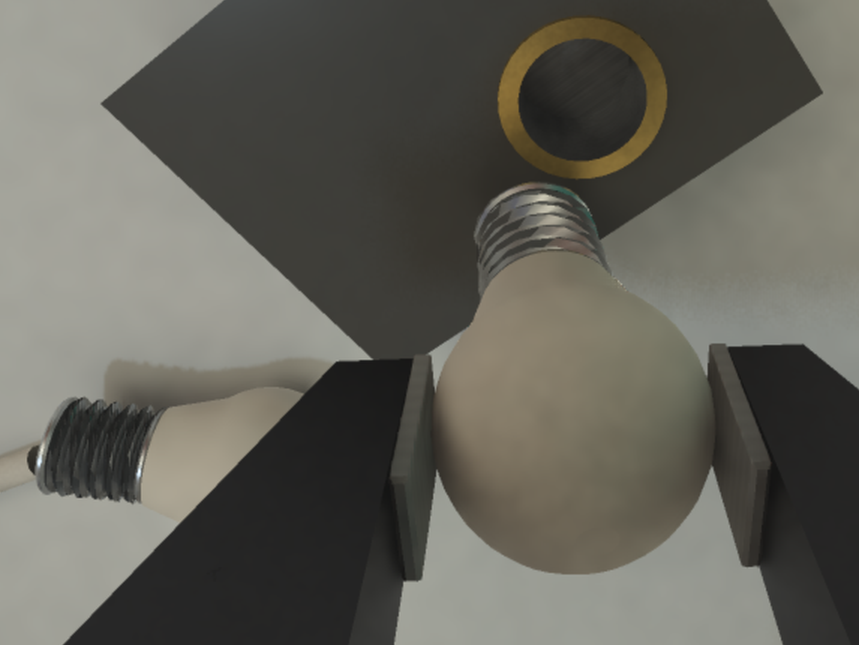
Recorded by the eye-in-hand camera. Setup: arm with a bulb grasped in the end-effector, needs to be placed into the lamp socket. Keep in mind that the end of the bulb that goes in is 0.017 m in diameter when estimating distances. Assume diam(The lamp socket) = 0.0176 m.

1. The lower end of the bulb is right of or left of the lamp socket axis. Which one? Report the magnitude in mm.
9.4 mm left
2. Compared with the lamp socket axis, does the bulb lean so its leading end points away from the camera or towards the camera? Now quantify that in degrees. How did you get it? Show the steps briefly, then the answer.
If it were straight, the bulb would be seen about 29° from end-on
It's seen about 34° from end-on
Its tail end leans 34 - 29 = 5° away from the camera, so its leading end points towards the camera
Answer: 5 degrees towards
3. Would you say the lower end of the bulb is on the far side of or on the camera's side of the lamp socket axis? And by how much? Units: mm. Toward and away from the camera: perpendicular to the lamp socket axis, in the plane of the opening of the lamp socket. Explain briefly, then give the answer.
Leading end at (534, 230), lamp socket at (582, 102)
Gap along the axis ≈ 5.1 mm
Pushed straight in, it lands at (533, 214)
Its miss has a component of 102.4 px away from the camera
Scale that way ≈ 6.53 px/mm
Offset = 102.4 / 6.53 = 15.7 mm
Answer: 15.7 mm to the far side
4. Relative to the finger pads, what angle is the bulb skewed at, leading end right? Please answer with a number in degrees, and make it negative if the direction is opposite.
-6
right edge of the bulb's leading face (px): (588, 220)
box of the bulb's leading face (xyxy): [479, 183, 589, 275]
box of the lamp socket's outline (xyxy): [518, 38, 646, 161]
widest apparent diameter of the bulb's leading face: 111 px
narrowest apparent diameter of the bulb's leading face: 91 px
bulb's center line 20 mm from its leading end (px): (553, 324)
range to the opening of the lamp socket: 11.4 cm
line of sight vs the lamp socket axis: 21 degrees
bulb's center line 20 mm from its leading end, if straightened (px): (541, 312)
